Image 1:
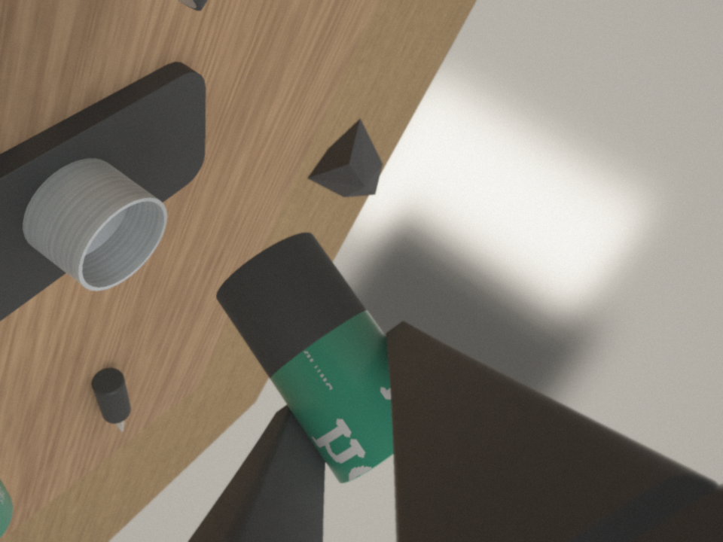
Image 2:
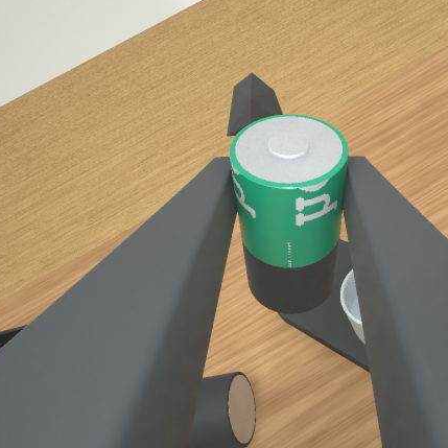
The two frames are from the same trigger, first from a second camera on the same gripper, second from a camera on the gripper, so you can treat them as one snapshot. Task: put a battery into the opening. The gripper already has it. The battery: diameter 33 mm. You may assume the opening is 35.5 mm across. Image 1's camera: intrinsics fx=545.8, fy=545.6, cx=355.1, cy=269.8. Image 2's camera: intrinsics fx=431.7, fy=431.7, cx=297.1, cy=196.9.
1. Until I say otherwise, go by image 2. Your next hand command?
Tilt the battery's rear end 18.1° left and 6.7° away from the camera, pivoting on its leading end. Move the battery 30.3 mm right and 12.0 mm away from the camera. Then push it straight in.

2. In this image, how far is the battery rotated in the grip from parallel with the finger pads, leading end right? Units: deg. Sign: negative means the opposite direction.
0.0
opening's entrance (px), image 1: [125, 245]
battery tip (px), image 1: [265, 266]
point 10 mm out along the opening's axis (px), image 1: [147, 261]
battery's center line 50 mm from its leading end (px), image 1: [365, 411]
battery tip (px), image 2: [291, 275]
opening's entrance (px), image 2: [379, 290]
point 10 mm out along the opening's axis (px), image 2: [374, 278]
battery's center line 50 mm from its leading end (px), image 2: [289, 176]
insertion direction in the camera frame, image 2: [0.33, 0.68, 0.65]
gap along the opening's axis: 51.7 mm
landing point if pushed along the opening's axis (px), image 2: [330, 339]
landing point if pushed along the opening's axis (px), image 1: [131, 170]
